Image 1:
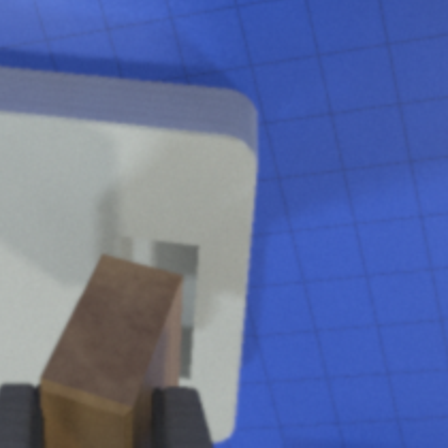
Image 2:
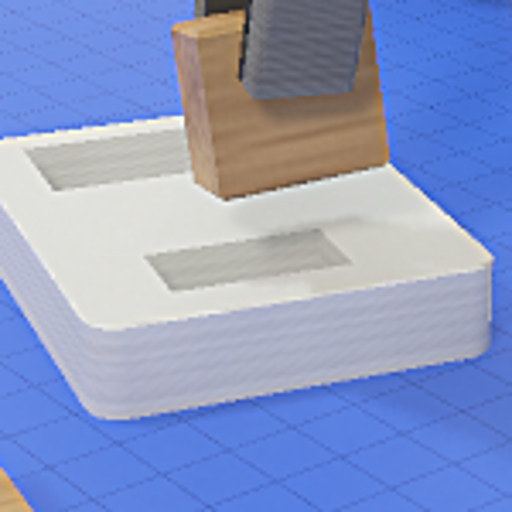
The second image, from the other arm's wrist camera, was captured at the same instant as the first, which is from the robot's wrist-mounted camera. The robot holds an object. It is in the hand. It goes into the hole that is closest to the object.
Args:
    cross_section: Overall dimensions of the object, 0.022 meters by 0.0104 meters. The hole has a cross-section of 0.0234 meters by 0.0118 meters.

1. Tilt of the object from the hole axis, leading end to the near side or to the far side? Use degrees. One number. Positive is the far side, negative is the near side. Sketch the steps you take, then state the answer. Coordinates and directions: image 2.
Leading end at x=292, y=177
10 mm back along its center line: x=281, y=97
If it were straight, that would be at x=291, y=100
The difference has a component of 4.2 px to the far side
At about 2.84 px/mm, that's 4.2 / 2.84 = 1.5 mm
Its rear end leans asin(1.5 / 10) = 9° that way, so its leading end points to the near side
Answer: -9
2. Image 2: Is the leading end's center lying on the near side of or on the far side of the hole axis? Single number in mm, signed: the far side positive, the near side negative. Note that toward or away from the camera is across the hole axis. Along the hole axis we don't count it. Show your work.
Image 2: leading end at x=292, y=177, hole at x=247, y=259
Image 1: leading end at x=142, y=326, hole at x=152, y=309
Let g be the gap along the axis, d the offset away from image 2's camera, and s the offset to the right in image 2
s ≈ 5.6 mm
In image 2 it looks 10.0 mm out along the axis: 0.91 g + 0.41 d = 10.0
In image 1 it looks -0.9 mm across the axis (right is positive): -0.97 d + 0.25 s = -0.9
Solving: g = 9.9 mm, d = 2.4 mm
Answer: +2.4
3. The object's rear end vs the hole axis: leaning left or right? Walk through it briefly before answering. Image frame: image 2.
Leading end at x=292, y=177
10 mm back along its center line: x=281, y=97
If it were straight, that would be at x=291, y=100
The difference has a component of 10.6 px left
At about 8.28 px/mm, that's 10.6 / 8.28 = 1.3 mm
Its rear end leans asin(1.3 / 10) = 7° that way, so its leading end points right
Answer: Left
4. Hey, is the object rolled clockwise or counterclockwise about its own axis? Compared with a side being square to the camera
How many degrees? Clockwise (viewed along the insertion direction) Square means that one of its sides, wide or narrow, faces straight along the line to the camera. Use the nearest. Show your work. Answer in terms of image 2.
Across its leading end, its midline runs from x=213, y=194 to x=369, y=160
Square to the camera, that would run from x=209, y=189 to x=375, y=165
So it's rolled about 18° counterclockwise
Answer: Counterclockwise, 18 degrees
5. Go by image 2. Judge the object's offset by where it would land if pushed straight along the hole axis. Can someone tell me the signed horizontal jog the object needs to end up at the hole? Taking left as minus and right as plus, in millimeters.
-5.6 mm
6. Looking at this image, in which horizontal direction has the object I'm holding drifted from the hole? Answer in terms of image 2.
To the right.
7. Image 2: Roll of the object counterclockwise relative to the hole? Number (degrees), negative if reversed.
0
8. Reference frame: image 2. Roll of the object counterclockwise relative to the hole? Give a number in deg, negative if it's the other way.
0
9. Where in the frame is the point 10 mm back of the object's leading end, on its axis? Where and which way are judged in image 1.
x=116, y=390
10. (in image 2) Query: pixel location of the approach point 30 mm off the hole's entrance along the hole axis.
x=244, y=26
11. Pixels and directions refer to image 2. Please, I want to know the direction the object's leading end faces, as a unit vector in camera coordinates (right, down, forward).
[0.12, 0.95, 0.30]
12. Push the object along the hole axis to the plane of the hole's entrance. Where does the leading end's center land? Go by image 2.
x=293, y=251
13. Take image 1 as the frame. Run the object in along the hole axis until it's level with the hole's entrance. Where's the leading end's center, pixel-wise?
x=151, y=273
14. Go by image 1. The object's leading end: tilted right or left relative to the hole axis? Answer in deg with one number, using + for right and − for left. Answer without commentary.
+10
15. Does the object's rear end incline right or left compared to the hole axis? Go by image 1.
Left
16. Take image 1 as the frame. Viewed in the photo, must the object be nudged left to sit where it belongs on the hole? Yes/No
No
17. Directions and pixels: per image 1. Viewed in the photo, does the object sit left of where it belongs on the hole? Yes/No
Yes
